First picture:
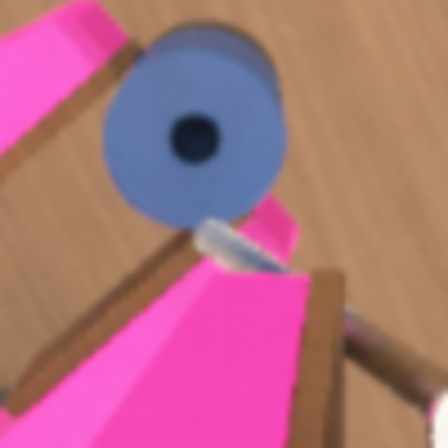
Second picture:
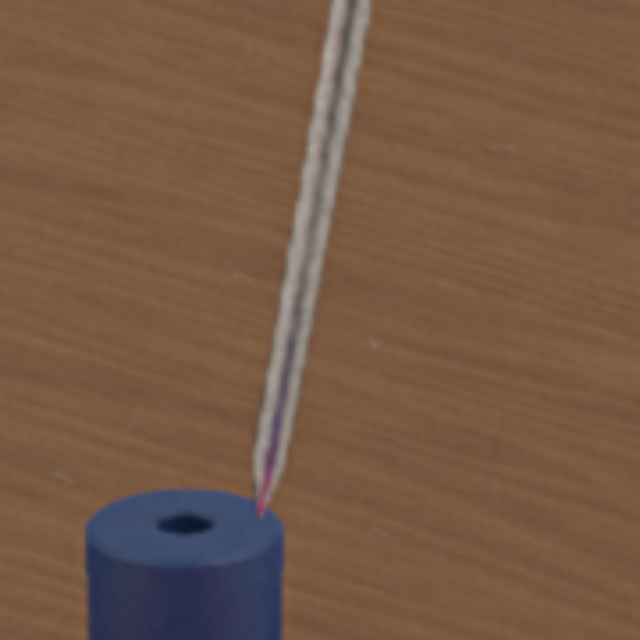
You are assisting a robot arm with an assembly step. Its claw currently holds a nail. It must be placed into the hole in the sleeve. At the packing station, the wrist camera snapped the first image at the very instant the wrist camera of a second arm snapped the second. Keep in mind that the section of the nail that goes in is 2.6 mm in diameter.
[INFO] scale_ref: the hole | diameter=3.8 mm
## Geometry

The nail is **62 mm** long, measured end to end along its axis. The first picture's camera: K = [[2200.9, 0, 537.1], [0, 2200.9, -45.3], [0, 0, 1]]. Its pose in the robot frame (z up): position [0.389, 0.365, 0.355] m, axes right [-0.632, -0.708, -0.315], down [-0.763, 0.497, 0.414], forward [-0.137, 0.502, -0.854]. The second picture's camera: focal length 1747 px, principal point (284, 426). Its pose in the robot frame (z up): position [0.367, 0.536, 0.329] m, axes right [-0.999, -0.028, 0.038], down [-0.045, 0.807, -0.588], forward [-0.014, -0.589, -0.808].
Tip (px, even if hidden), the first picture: (199, 228)
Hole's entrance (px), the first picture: (194, 139)
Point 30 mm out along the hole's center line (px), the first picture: (181, 195)
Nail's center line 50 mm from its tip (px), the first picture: (411, 376)
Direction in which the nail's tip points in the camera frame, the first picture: [-0.36, -0.04, 0.93]
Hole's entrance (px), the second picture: (184, 522)
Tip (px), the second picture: (258, 516)
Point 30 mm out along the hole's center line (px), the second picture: (183, 77)
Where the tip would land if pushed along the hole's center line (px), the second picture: (258, 545)
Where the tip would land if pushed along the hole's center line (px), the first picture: (200, 224)
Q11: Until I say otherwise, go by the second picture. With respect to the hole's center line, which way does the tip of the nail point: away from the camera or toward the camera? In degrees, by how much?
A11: Toward, 10.2 deg
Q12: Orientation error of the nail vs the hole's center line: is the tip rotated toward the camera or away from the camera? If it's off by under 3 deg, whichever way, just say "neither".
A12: Toward
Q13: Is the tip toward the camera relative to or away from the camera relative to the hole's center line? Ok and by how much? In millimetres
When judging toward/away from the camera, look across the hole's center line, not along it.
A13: Toward, 4.0 mm
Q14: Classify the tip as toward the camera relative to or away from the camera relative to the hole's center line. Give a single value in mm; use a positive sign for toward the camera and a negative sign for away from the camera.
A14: 4.0
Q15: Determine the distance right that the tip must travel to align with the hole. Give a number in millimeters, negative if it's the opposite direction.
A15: -4.9
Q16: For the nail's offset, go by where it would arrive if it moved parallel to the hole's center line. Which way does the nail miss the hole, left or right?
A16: right
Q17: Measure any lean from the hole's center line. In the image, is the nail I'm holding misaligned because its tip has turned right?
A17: No
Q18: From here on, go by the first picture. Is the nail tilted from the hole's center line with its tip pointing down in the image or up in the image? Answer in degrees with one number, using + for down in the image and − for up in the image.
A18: -0.6
